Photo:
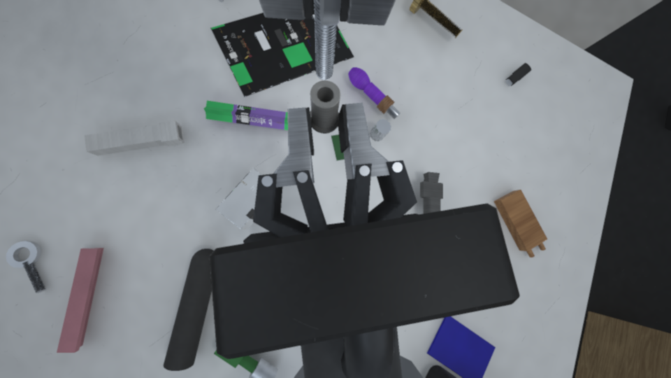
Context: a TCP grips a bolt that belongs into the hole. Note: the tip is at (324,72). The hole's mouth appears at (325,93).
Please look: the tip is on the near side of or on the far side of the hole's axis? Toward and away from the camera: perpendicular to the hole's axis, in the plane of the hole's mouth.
Near side

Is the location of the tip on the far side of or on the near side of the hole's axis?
Near side
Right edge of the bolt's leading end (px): (332,73)
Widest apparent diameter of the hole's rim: 17 px
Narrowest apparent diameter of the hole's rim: 15 px
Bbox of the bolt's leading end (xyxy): [315, 65, 332, 80]
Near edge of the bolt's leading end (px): (324,80)
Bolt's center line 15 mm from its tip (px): (325,38)
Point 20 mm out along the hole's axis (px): (326,61)
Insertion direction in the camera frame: [-0.06, 0.18, 0.98]
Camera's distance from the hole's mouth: 11.2 cm
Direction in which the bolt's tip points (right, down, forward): [-0.06, 0.18, 0.98]
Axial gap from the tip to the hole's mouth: 19.4 mm
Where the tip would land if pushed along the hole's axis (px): (323,102)
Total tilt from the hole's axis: 0 degrees
